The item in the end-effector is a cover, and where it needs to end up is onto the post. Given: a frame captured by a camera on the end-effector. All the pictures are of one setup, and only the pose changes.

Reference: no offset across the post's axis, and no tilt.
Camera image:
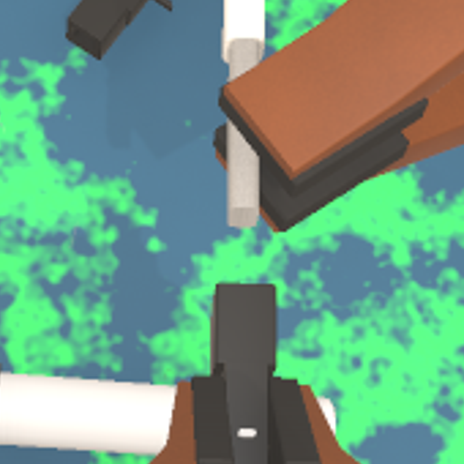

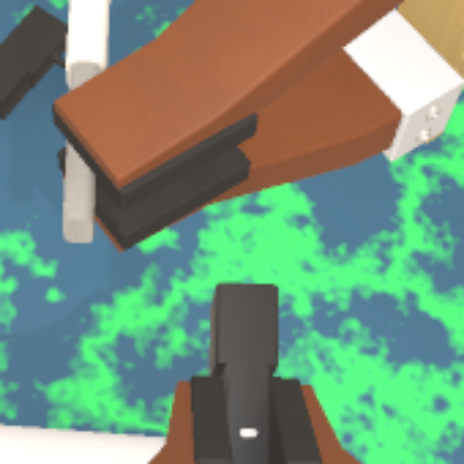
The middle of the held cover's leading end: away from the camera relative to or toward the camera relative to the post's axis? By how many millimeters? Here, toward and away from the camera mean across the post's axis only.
0.9 mm away
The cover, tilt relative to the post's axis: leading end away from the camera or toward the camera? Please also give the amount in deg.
6° toward
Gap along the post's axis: 12.9 mm

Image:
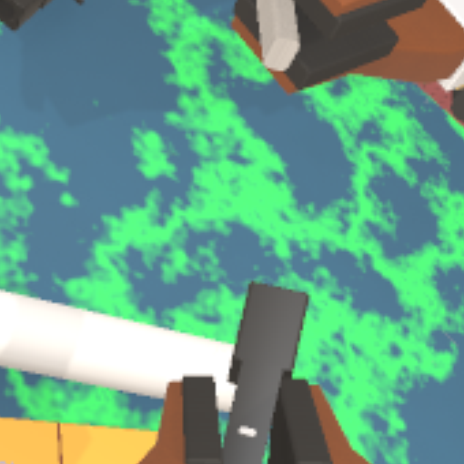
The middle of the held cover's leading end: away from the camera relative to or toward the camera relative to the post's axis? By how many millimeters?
5.2 mm away
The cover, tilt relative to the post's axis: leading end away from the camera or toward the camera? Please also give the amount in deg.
7° toward
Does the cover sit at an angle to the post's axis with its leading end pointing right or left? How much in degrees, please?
17° right
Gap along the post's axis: 55.0 mm

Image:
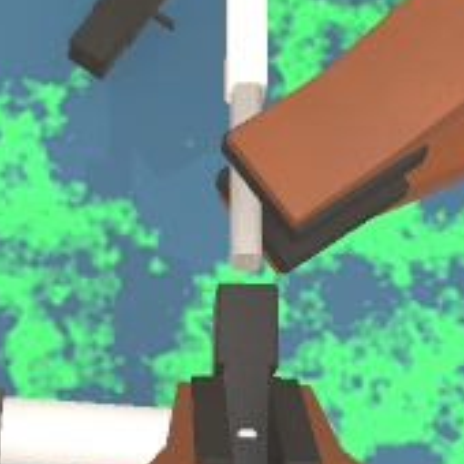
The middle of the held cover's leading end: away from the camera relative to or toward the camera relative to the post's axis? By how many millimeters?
4.8 mm toward
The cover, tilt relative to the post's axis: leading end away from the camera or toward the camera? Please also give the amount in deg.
0°
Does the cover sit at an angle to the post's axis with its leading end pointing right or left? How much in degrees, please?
1° right
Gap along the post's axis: 9.0 mm

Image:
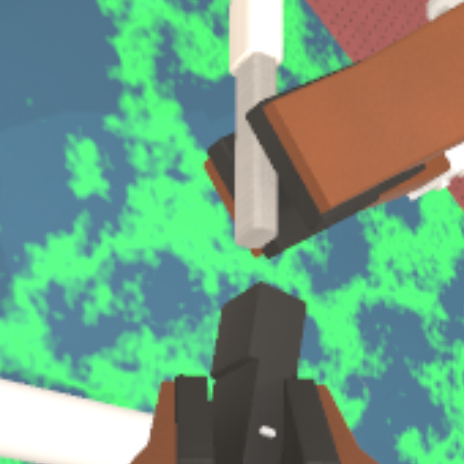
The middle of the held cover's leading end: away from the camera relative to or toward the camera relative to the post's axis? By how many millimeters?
6.6 mm away
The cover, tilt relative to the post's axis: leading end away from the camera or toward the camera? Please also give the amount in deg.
6° away
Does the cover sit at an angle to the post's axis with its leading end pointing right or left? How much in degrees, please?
8° right
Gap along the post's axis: 10.0 mm

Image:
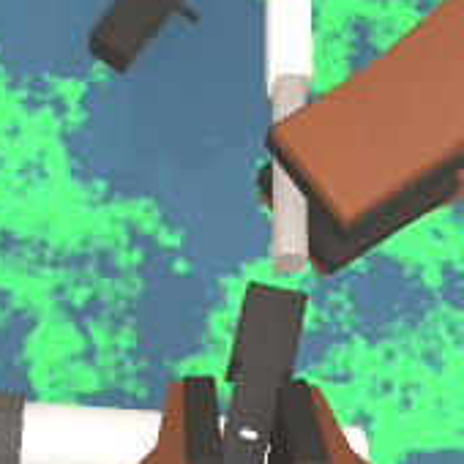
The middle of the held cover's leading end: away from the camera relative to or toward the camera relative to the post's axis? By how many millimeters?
3.9 mm away
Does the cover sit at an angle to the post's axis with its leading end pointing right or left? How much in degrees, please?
11° right
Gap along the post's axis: 5.5 mm

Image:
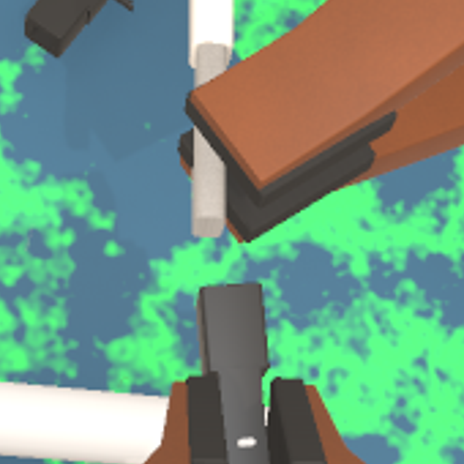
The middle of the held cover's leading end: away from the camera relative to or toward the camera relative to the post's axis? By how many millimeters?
0.5 mm away
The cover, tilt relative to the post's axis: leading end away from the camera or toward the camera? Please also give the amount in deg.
8° toward
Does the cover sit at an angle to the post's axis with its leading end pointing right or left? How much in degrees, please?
6° left
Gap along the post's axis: 13.0 mm
